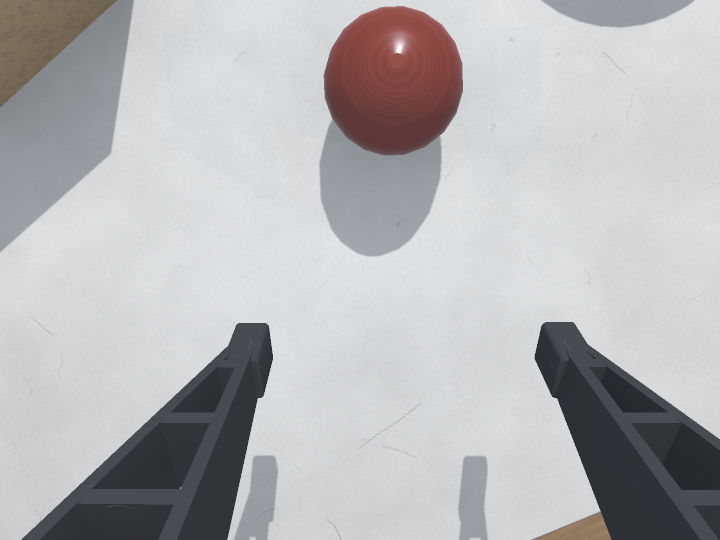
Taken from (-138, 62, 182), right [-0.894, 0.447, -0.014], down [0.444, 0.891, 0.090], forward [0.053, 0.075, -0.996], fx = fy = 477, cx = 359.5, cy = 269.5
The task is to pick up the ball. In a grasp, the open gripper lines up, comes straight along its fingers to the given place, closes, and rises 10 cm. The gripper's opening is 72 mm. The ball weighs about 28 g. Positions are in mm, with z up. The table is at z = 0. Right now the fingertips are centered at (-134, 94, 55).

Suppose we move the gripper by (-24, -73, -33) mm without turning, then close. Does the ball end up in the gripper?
Yes

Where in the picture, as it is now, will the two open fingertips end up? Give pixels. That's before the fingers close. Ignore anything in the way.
(253, 89) and (474, 87)
